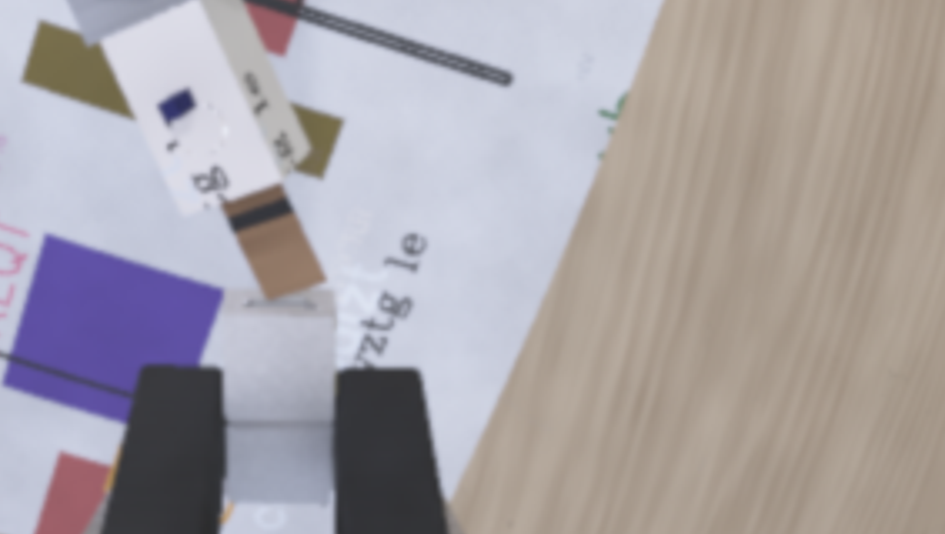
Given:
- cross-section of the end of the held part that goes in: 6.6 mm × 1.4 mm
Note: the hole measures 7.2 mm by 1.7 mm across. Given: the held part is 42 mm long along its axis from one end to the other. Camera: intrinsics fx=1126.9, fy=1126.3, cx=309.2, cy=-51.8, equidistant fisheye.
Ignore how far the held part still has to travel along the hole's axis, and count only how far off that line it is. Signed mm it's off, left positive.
-1.9 mm
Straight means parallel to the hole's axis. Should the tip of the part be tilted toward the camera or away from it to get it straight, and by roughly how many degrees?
Away from the camera, 12.6°
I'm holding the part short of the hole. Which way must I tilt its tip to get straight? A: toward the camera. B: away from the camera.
B
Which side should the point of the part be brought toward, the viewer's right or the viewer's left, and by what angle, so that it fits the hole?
The viewer's left, 24.9°
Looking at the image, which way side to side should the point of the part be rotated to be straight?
Left
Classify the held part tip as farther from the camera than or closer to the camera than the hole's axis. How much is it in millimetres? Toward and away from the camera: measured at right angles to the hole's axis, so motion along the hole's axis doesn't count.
0.1 mm closer
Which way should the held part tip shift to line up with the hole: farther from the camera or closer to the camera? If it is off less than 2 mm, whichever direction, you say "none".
none
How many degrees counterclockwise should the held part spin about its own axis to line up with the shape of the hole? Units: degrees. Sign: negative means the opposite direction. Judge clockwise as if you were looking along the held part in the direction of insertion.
14.9
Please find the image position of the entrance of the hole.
(279, 302)
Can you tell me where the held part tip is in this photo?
(299, 288)
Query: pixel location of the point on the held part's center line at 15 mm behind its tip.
(230, 144)
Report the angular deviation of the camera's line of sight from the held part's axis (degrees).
73.3
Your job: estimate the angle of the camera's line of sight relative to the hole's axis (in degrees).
58.6
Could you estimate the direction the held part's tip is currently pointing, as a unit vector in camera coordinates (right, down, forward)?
[0.41, 0.91, 0.02]
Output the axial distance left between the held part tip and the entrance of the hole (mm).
1.5
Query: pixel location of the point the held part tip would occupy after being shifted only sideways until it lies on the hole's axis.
(279, 288)
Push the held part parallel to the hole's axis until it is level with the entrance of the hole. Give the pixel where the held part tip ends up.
(299, 302)
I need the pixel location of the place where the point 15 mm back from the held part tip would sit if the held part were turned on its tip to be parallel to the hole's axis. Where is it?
(300, 140)
